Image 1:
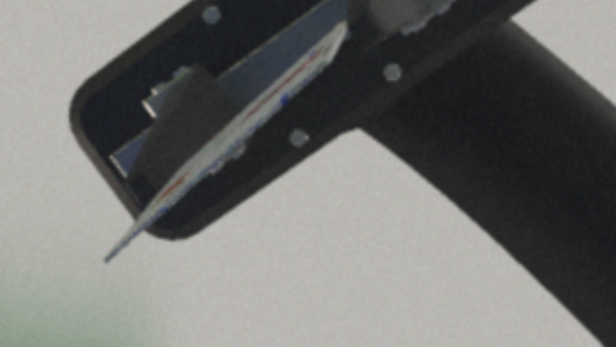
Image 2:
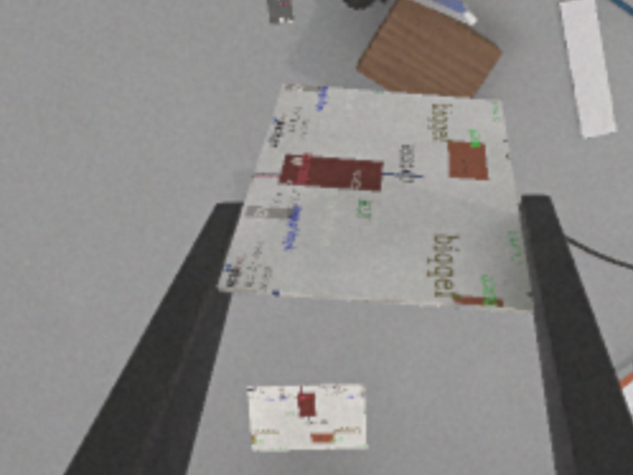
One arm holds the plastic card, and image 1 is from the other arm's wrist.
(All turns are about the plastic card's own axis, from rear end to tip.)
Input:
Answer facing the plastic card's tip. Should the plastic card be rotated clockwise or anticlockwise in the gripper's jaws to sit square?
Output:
Clockwise
